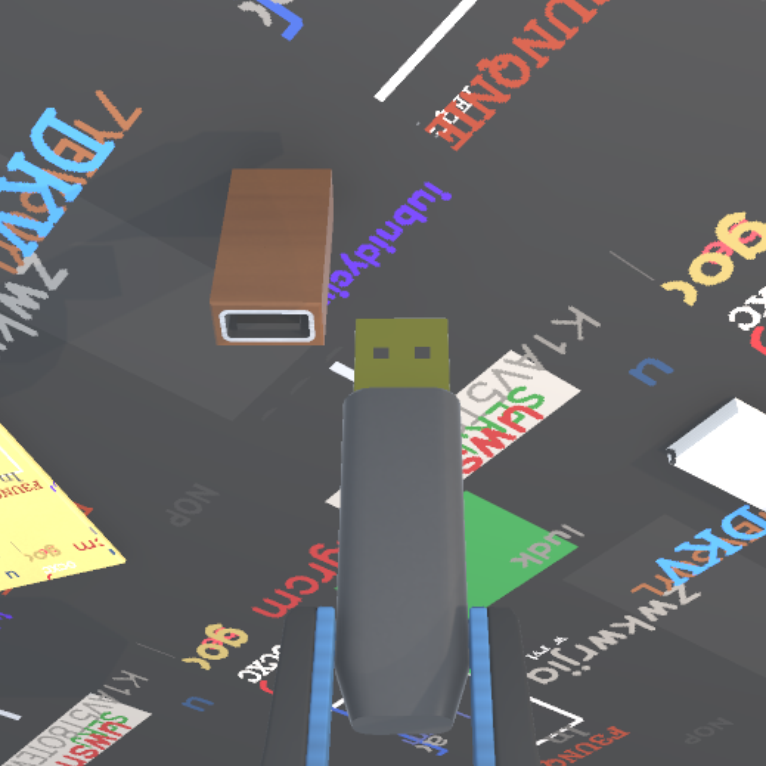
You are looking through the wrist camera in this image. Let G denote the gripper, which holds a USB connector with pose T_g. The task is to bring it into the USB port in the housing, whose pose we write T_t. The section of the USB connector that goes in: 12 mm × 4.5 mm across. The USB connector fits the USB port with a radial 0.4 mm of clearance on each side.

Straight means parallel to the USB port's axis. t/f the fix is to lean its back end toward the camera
true
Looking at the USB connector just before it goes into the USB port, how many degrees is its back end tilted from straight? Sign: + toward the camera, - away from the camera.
-9°
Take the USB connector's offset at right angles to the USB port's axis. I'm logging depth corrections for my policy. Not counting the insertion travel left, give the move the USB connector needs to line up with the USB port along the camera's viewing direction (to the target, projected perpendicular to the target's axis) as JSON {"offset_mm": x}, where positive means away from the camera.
{"offset_mm": 20}
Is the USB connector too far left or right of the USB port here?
right
